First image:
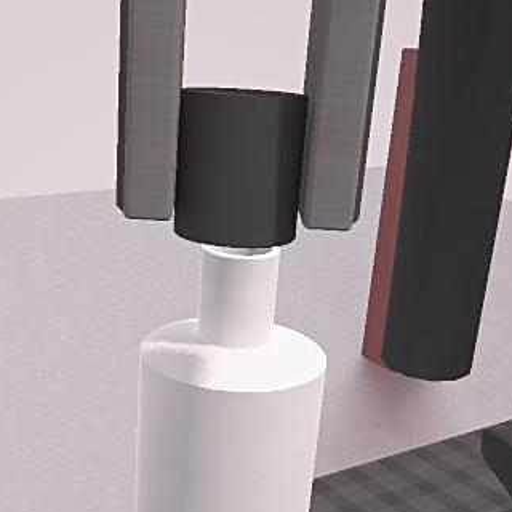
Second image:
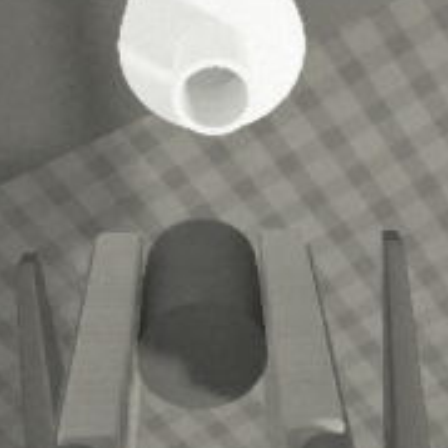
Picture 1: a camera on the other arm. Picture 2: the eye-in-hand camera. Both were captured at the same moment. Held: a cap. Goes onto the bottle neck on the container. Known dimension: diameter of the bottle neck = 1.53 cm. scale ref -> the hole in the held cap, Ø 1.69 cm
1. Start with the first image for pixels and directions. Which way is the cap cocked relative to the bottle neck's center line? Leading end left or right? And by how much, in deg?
0 degrees

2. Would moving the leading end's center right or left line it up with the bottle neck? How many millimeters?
right, 1 mm

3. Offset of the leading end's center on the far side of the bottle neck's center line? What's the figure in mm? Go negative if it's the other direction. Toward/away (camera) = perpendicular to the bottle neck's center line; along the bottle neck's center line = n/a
-29

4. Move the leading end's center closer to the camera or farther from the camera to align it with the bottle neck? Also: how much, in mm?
farther, 29 mm

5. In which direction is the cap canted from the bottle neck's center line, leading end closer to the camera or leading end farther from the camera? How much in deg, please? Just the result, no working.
closer, 3 degrees

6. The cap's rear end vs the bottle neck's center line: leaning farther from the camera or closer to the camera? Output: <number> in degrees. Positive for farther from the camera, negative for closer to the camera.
3
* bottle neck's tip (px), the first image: (240, 246)
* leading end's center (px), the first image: (234, 234)
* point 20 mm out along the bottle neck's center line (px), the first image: (248, 143)
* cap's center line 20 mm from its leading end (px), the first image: (243, 108)
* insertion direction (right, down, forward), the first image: [-0.05, 0.92, 0.38]
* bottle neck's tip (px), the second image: (214, 97)
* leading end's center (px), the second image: (201, 265)
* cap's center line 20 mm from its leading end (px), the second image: (202, 345)
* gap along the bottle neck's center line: 10 mm
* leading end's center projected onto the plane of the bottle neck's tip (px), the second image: (201, 231)
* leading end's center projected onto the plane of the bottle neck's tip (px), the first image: (229, 293)
